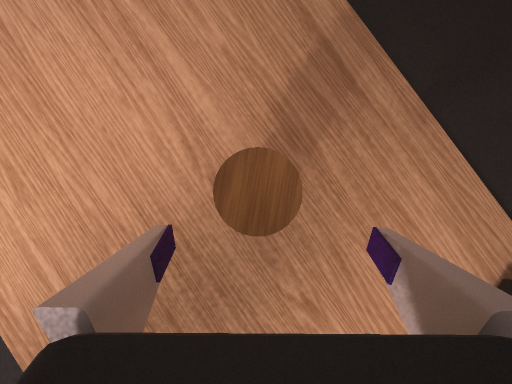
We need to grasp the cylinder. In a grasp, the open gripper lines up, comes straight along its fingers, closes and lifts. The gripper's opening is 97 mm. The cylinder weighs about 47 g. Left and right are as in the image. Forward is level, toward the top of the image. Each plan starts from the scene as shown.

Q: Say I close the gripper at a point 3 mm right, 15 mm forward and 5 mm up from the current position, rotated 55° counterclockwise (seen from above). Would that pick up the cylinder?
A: Yes

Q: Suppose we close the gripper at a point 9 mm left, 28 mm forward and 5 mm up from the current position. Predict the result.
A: It's held firmly, and lifts cleanly.

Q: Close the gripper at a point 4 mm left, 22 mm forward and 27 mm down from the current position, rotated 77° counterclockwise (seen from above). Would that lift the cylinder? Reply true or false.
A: true

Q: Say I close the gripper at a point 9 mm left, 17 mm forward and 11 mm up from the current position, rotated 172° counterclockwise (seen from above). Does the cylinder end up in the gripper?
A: Yes.

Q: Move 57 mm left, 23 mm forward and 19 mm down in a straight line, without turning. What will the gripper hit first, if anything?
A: The cylinder

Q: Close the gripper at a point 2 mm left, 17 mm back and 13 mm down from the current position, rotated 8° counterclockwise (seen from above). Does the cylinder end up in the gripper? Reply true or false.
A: false

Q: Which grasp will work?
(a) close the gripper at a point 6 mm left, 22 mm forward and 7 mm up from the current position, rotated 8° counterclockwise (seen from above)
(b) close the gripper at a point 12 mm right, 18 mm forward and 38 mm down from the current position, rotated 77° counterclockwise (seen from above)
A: (a)

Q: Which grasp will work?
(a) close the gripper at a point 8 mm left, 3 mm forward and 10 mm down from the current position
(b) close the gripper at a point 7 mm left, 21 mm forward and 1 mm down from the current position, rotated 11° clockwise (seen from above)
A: (b)
